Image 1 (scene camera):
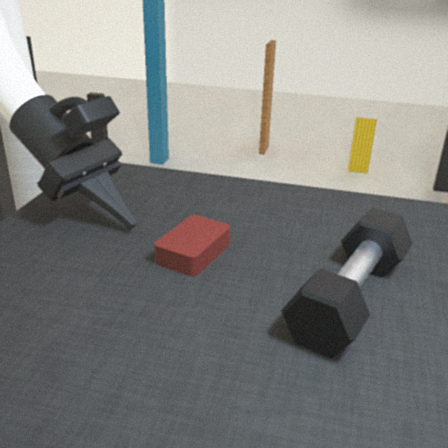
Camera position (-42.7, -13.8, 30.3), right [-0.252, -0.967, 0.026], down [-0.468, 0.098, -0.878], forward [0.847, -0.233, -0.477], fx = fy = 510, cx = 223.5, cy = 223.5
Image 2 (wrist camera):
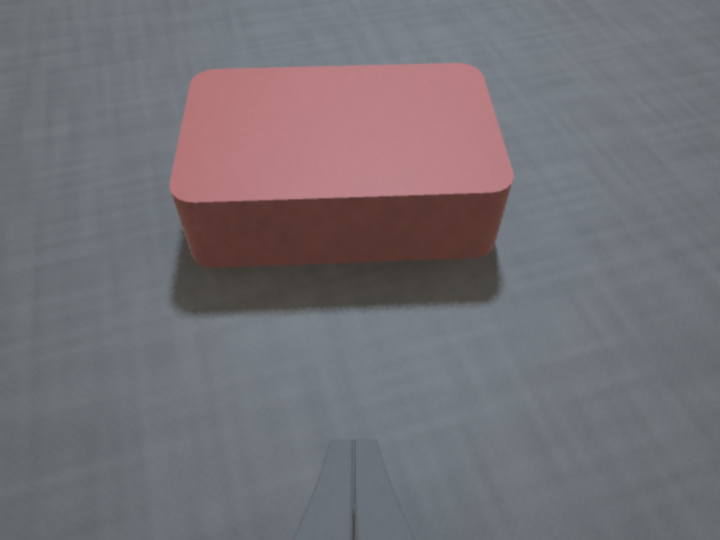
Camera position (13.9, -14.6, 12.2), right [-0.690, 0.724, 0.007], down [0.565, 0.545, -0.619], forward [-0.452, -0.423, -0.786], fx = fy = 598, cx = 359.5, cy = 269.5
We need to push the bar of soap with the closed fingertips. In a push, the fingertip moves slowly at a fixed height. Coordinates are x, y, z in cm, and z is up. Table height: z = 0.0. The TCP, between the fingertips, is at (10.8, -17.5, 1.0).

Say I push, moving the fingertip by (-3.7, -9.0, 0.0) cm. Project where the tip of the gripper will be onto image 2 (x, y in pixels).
(215, 150)

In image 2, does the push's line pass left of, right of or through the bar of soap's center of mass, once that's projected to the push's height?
Left of it

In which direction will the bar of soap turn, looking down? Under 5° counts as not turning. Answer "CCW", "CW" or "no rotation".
CW

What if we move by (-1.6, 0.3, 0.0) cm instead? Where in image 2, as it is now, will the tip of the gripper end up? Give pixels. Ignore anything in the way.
(421, 413)

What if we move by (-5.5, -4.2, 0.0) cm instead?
(383, 200)
